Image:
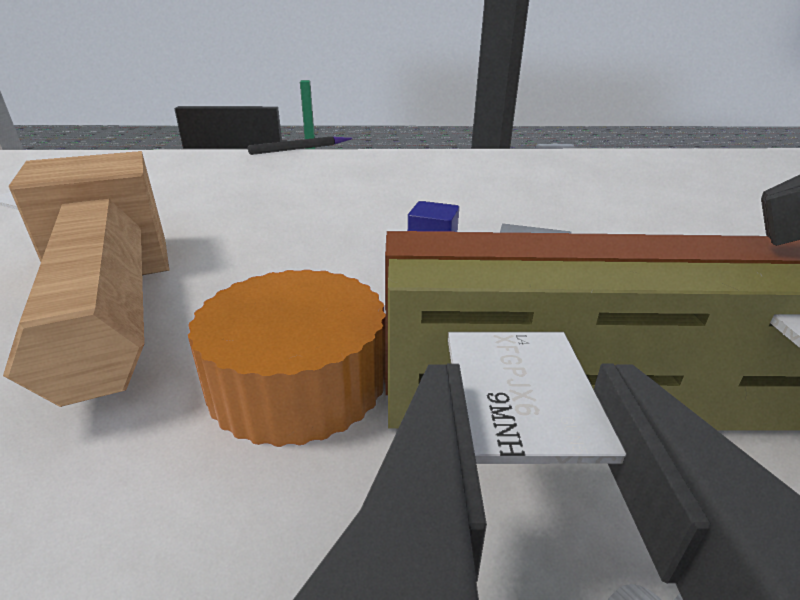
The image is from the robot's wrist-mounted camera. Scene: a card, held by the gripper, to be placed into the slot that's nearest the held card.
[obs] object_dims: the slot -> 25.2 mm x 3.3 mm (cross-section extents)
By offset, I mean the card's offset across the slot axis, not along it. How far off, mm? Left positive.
-4.7 mm
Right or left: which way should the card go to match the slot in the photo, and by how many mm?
Left, 4.7 mm
